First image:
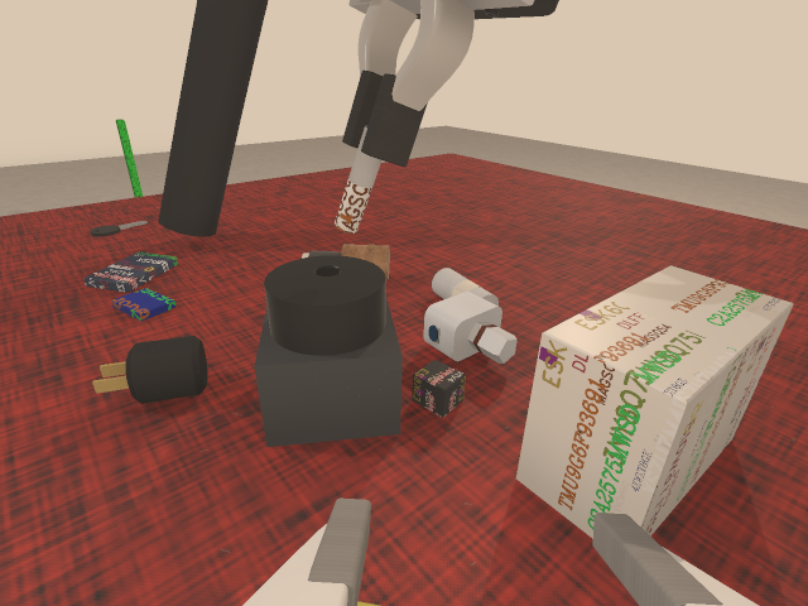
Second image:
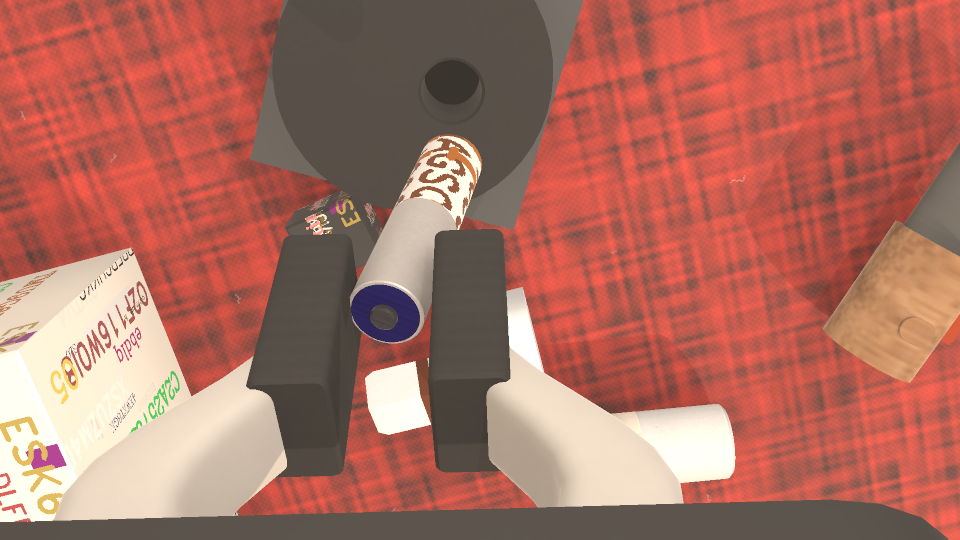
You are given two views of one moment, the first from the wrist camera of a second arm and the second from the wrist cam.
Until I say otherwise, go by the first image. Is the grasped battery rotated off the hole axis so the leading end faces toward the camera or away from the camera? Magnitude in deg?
7.0° away

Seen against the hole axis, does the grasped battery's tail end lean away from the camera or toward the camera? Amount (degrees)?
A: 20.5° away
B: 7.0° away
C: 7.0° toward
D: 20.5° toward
C

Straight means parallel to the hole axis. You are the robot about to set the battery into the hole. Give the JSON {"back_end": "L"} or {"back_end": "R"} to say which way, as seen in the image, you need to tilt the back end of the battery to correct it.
{"back_end": "L"}

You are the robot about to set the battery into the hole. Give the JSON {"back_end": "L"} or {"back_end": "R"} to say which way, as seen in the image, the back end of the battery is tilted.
{"back_end": "R"}

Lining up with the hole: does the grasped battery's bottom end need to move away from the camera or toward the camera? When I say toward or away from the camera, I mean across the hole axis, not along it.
toward

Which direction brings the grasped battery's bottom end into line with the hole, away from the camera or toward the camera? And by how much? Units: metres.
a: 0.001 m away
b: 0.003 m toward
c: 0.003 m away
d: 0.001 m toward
b

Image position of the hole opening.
(327, 270)

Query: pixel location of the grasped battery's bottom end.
(345, 228)

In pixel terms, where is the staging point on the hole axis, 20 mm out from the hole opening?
(324, 228)

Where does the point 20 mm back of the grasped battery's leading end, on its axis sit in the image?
(359, 186)

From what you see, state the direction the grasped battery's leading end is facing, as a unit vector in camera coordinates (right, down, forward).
[-0.35, 0.80, 0.49]

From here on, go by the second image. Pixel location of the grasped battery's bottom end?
(452, 161)

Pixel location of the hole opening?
(451, 91)

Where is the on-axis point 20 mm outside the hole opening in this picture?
(451, 107)

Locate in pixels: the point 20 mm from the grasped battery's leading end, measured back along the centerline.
(425, 221)

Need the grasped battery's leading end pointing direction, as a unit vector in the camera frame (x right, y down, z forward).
[0.18, -0.56, 0.81]

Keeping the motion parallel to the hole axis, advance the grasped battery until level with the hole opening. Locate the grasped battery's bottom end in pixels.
(452, 140)

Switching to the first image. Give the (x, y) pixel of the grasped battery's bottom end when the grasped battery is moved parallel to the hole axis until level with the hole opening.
(347, 267)

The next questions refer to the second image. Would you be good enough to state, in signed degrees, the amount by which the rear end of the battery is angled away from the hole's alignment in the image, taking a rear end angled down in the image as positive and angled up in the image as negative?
+15.9°
